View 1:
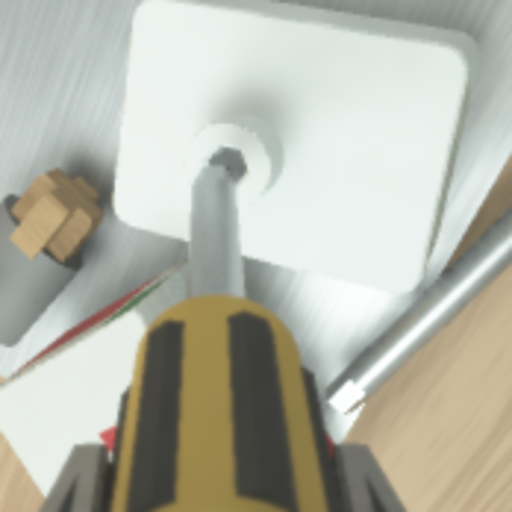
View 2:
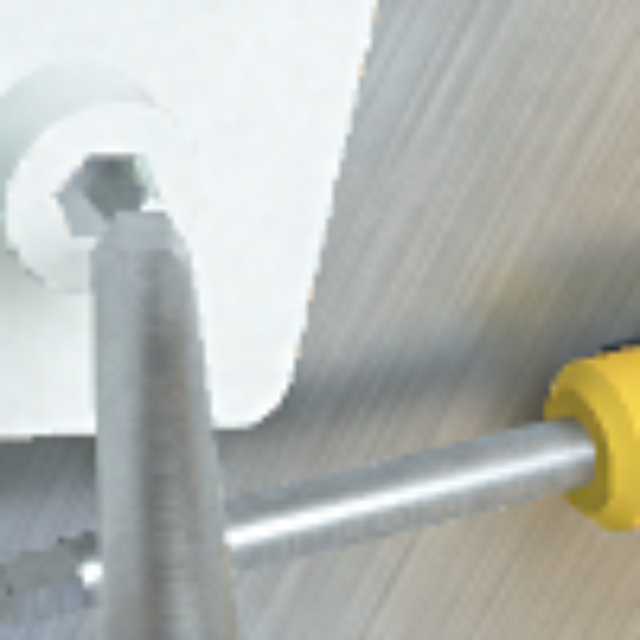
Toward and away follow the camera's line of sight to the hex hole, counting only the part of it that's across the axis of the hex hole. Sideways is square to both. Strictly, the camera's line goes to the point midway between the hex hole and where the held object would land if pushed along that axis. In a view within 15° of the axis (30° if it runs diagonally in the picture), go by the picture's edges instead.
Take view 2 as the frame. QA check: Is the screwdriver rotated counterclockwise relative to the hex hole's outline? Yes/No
Yes

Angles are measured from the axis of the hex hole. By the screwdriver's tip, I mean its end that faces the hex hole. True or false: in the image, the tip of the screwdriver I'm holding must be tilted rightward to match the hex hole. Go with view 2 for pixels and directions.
False

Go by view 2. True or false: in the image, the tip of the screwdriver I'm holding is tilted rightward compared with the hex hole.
True

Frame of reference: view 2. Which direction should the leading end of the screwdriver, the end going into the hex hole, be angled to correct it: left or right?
left

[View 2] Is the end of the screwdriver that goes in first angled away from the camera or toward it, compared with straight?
away

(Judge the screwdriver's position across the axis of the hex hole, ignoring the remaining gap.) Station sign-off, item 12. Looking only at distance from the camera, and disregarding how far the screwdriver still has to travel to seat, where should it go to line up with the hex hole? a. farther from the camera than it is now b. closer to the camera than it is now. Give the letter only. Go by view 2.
a
